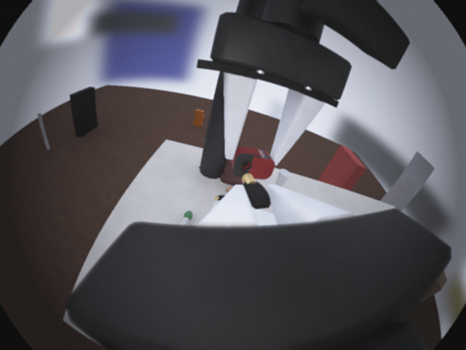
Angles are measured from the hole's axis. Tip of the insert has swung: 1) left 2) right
1
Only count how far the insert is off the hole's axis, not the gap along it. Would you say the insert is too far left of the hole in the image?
Yes
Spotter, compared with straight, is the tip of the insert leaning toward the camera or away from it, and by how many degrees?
Toward the camera, 4.0°
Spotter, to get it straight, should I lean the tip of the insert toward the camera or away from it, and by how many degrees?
Away from the camera, 4.0°
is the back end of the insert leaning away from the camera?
yes
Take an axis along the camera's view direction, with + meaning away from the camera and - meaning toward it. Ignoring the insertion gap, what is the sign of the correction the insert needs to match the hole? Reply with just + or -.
-
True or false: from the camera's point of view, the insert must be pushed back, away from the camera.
False
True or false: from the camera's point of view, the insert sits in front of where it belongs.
False
